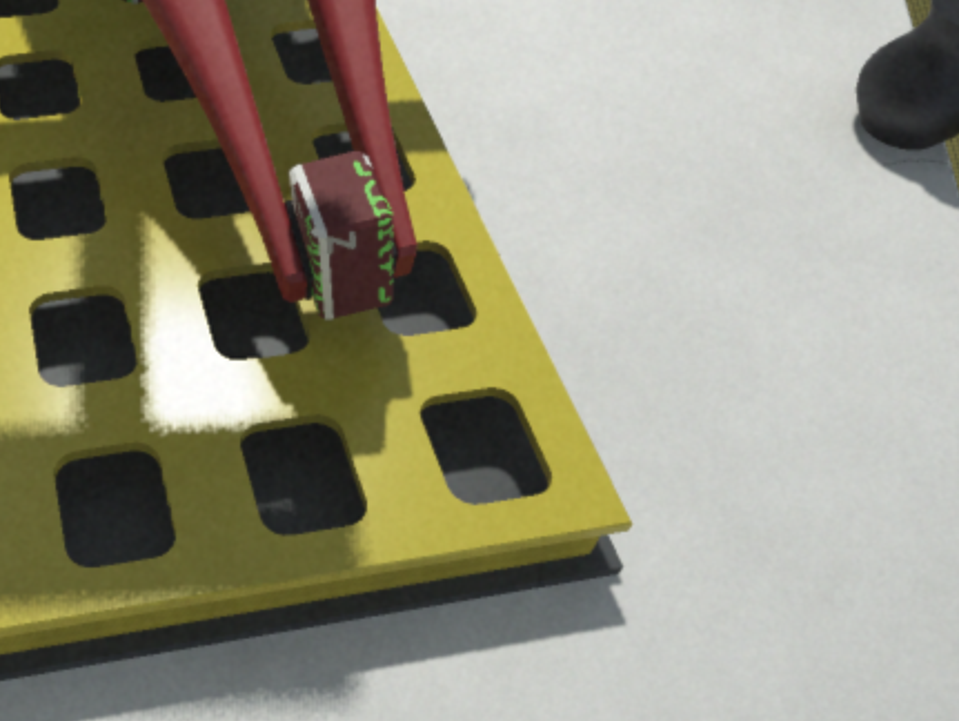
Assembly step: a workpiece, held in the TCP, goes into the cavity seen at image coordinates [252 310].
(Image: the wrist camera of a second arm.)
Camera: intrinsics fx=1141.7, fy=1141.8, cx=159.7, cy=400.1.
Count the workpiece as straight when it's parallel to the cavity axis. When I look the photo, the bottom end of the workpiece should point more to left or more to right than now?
left
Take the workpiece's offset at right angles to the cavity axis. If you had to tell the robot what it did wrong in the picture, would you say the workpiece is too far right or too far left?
I'd say it's too far right.
